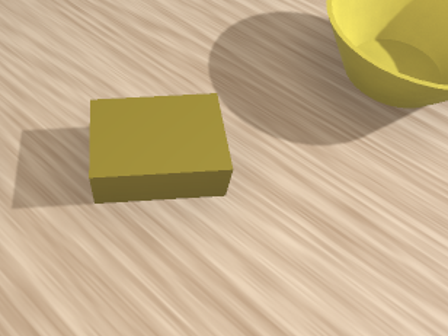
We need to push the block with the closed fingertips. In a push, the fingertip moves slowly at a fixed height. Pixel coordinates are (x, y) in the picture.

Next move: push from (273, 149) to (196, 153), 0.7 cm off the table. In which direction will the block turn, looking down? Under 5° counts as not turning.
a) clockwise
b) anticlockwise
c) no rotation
c
